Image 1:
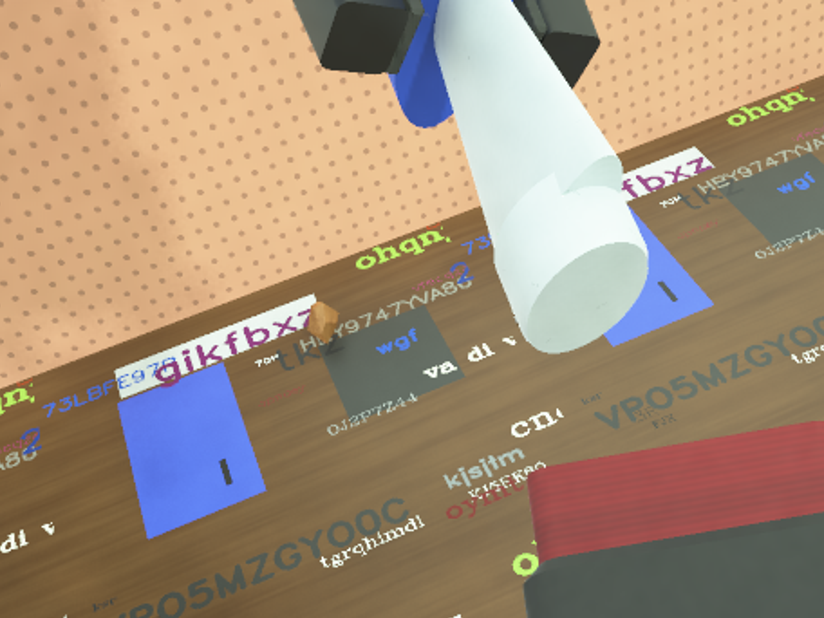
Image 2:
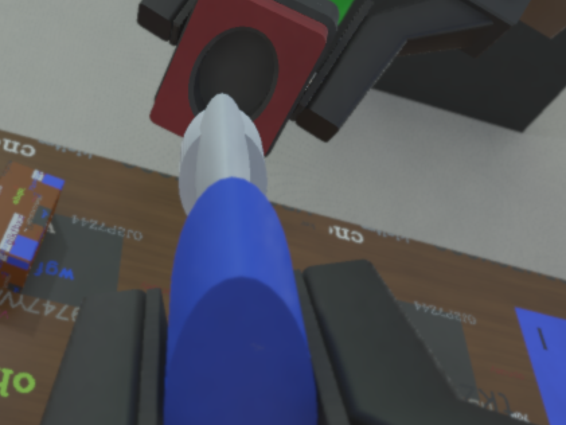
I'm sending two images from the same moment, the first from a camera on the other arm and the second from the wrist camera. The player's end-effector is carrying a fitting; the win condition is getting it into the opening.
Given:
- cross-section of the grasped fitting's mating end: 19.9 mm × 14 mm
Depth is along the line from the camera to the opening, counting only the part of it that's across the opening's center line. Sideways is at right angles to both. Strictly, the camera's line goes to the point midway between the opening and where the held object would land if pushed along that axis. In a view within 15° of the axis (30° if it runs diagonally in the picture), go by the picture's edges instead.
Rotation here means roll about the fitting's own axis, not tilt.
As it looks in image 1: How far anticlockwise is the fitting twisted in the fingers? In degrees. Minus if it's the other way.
7
